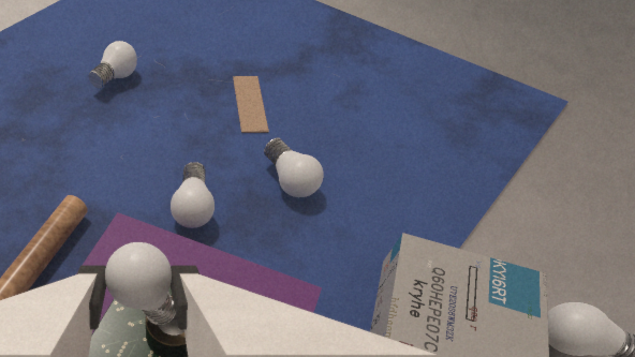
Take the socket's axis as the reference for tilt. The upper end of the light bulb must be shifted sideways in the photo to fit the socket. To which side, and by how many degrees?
Right, 18.9°

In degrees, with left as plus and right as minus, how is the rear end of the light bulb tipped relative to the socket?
+18.9°

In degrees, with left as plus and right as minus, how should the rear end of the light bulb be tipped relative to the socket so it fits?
-18.9°

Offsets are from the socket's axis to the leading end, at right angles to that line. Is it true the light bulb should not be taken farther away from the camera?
Yes

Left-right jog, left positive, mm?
-4.6 mm

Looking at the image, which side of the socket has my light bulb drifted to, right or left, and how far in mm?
Left, 4.6 mm
